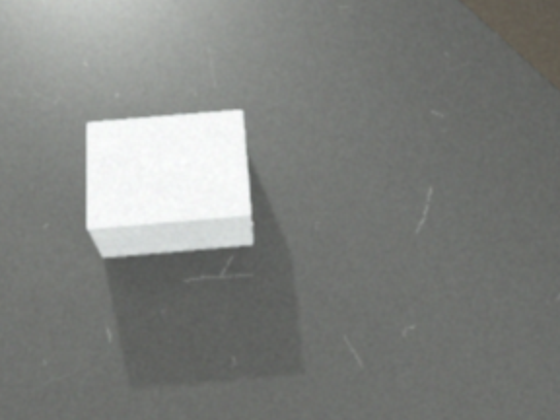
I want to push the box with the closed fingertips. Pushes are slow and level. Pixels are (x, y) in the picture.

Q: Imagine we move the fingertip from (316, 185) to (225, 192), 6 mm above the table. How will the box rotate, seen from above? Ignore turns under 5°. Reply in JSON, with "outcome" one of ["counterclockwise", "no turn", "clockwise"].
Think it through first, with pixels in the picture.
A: In the picture, it goes mostly left.
The center of mass is at (171, 184). Projected to the push's height, it's at (174, 196).
The push's line passes through the center of mass.
Pushing left, through the center of mass, slides it with almost no turn.
Answer: {"outcome": "no turn"}
